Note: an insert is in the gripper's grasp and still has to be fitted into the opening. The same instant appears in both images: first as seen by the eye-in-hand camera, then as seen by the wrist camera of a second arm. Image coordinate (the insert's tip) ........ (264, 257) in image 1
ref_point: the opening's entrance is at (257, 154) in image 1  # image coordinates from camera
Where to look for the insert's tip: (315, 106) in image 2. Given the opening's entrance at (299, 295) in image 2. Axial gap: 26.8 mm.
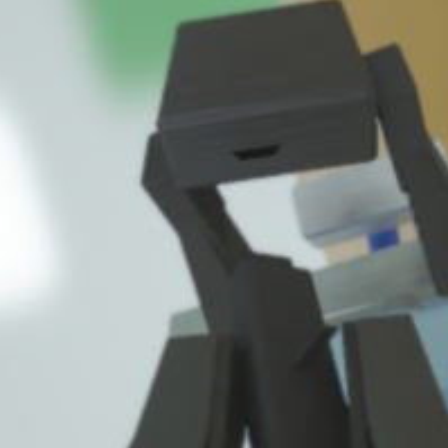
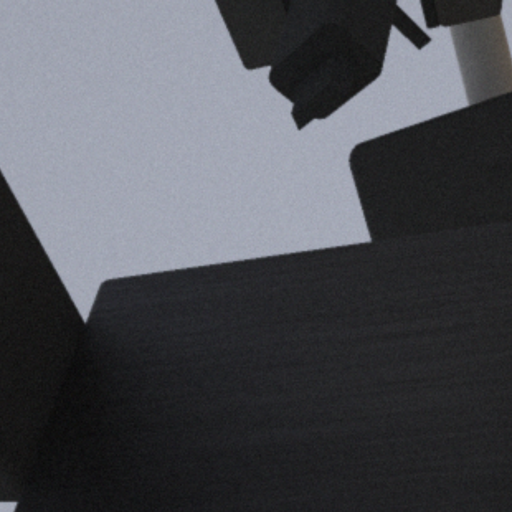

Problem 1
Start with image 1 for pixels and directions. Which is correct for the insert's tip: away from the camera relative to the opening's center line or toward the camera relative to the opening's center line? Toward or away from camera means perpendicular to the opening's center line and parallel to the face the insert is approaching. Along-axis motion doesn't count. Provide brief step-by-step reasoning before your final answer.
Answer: Image 1: tip at (264, 257), opening at (257, 154)
Image 2: tip at (315, 106), opening at (299, 295)
Let g be the gap along the axis, d the offset away from image 1's camera, and s the offset to the right in image 1
s ≈ 0.3 mm
In image 1 it looks 17.7 mm out along the axis: 0.53 g + 0.85 d = 17.7
In image 2 it looks 21.9 mm out along the axis: 0.72 g + 0.56 d + 0.4 s = 21.9
Solving: g = 27.3 mm, d = 3.8 mm
Answer: Away
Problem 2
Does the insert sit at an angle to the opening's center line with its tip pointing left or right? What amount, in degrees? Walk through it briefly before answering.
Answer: Tip at (264, 257)
30 mm back along its center line: (295, 410)
If it were straight, that would be at (271, 402)
The difference has a component of 24.7 px right
At about 7.15 px/mm, that's 24.7 / 7.15 = 3.5 mm
Its back end leans asin(3.5 / 30) = 7° that way, so its tip points left
Answer: Left, 7°
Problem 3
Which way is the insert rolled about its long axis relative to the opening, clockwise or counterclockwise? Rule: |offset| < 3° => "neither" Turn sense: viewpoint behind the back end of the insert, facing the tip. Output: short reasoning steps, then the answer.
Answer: Across its tip, its midline runs from (240, 253) to (287, 260)
Matched to the opening, that would run from (239, 262) to (288, 251)
So it's rolled about 31° clockwise
Answer: Clockwise
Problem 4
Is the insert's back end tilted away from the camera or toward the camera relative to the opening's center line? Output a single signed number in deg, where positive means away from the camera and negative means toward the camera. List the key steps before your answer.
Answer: Tip at (264, 257)
30 mm back along its center line: (295, 410)
If it were straight, that would be at (271, 402)
The difference has a component of 11.3 px away from the camera
At about 4.06 px/mm, that's 11.3 / 4.06 = 2.8 mm
Its back end leans asin(2.8 / 30) = 5° that way, so its tip points toward the camera
Answer: 5
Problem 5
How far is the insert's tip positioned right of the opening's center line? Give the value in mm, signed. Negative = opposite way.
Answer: 0.3
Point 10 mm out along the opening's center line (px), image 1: (258, 182)
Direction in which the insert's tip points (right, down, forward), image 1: [-0.20, -0.74, 0.65]
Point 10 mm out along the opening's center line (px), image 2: (311, 230)
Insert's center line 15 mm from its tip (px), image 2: (337, 23)
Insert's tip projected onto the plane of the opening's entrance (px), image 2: (282, 265)
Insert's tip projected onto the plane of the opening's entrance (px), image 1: (260, 171)
